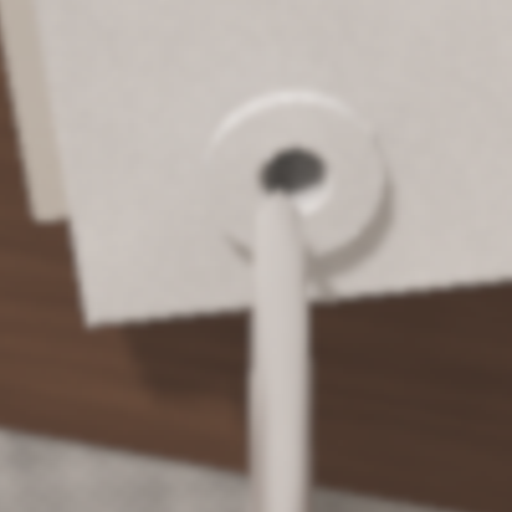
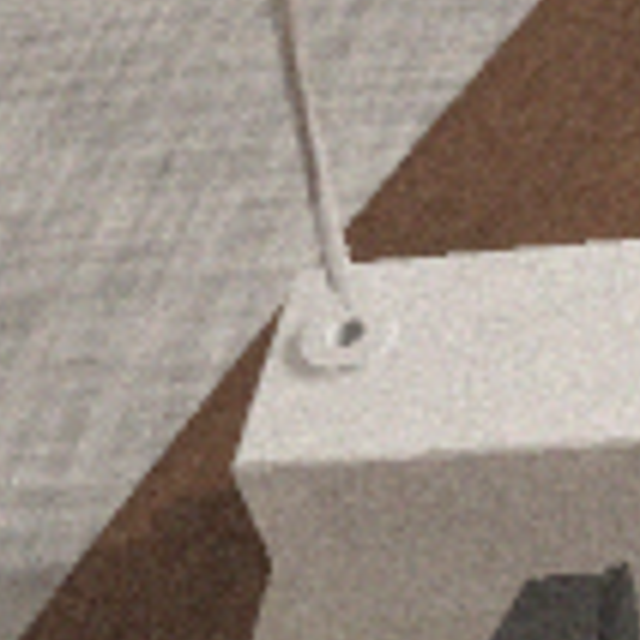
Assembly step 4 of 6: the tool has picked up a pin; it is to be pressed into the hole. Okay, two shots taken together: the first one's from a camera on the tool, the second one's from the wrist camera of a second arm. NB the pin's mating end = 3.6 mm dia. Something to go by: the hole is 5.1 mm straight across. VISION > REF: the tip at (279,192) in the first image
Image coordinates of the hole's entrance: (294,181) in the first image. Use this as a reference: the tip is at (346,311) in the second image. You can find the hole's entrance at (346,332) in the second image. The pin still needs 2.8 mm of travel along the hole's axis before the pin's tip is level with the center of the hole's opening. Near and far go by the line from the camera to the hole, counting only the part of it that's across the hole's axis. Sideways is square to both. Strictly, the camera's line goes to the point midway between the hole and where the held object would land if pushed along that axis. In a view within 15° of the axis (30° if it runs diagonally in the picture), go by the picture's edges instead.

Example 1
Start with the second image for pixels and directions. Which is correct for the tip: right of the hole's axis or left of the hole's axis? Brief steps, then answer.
Tip at (346,311), hole at (346,332)
Gap along the axis ≈ 2.8 mm
Pushed straight in, it lands at (352,326)
Its miss has a component of 8.0 px right
Scale that way ≈ 7.14 px/mm
Offset = 8.0 / 7.14 = 1.1 mm
=> Right
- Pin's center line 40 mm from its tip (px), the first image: (280,459)
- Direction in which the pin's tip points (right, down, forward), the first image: [-0.01, -0.42, 0.91]
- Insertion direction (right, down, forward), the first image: [-0.05, -0.50, 0.86]
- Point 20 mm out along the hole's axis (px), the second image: (305,220)
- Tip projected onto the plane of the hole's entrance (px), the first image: (278,175)

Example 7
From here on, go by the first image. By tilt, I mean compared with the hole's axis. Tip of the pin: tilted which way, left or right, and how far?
2° to the right
